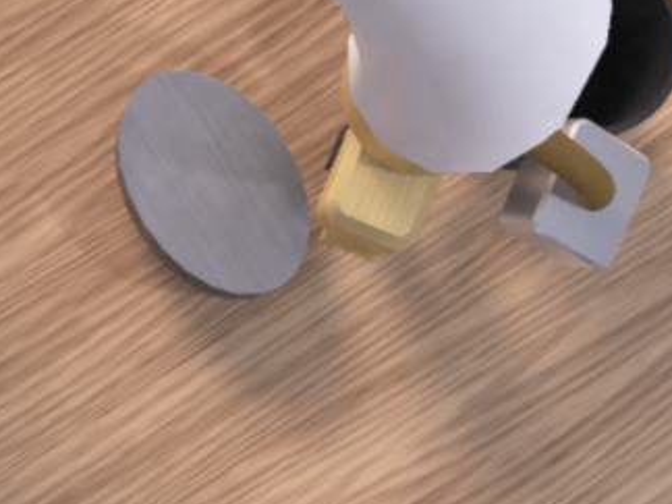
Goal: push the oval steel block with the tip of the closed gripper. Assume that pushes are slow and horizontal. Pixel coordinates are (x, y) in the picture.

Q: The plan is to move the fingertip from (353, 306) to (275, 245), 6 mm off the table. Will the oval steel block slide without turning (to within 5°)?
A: Yes.

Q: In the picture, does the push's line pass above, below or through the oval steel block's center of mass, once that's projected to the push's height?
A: Through it

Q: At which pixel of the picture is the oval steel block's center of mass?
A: (209, 186)

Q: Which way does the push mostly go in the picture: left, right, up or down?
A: left
